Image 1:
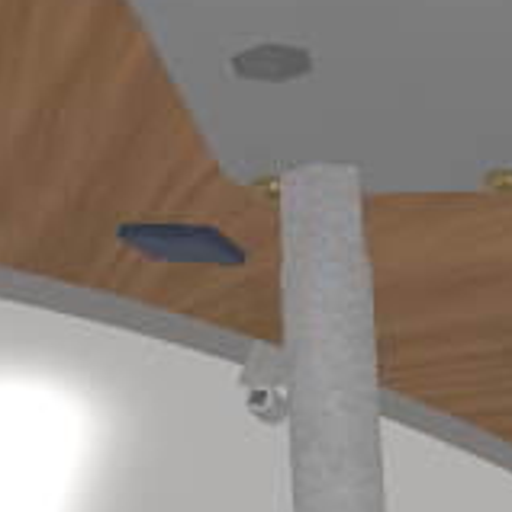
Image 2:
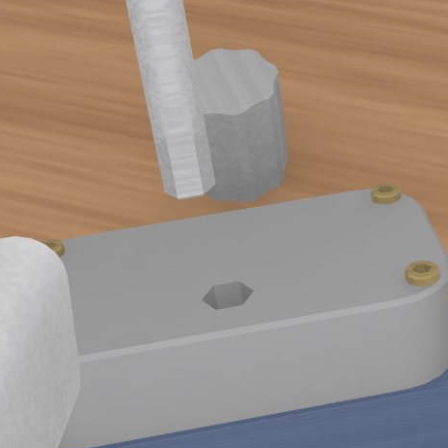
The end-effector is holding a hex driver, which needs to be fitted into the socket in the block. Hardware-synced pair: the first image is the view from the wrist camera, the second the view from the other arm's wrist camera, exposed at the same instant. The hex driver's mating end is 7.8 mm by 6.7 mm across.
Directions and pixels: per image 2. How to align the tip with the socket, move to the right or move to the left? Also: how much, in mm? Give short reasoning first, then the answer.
Tip at [190, 190], socket at [227, 295]
Gap along the axis ≈ 16.1 mm
Pushed straight in, it lands at [208, 281]
Its miss has a component of 16.5 px to the left
Scale that way ≈ 6.45 px/mm
Offset = 16.5 / 6.45 = 2.6 mm
So: 2.6 mm right
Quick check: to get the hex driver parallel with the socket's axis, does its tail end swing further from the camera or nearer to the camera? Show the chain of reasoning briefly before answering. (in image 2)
Tip at [190, 190]
20 mm back along its center line: [166, 63]
If it were straight, that would be at [166, 65]
The difference has a component of 2.4 px further from the camera
At about 2.22 px/mm, that's 2.4 / 2.22 = 1.1 mm
Its tail end leans asin(1.1 / 20) = 3° that way, so its tip points nearer to the camera
So: nearer
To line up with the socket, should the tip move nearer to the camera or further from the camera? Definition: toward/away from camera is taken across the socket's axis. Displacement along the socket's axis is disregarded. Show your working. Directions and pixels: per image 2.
Image 2: tip at [190, 190], socket at [227, 295]
Image 1: tip at [321, 174], socket at [272, 63]
Let g be the gap along the axis, d the offset away from image 2's camera, and s the offset to the right in image 2
s ≈ -2.6 mm
In image 2 it looks 16.5 mm out along the axis: 0.85 g + 0.52 d = 16.5
In image 1 it looks 4.7 mm across the axis (right is positive): 0.98 d + 0.22 s = 4.7
Solving: g = 16.1 mm, d = 5.4 mm
So: nearer
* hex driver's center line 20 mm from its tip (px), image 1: [330, 365]
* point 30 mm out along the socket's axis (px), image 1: [263, 319]
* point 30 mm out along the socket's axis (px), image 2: [194, 115]
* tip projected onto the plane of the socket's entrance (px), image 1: [325, 44]
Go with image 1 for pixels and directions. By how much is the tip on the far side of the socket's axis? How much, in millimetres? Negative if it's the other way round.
-3.6
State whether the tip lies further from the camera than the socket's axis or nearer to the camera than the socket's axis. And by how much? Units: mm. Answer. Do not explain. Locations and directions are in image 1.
3.6 mm nearer
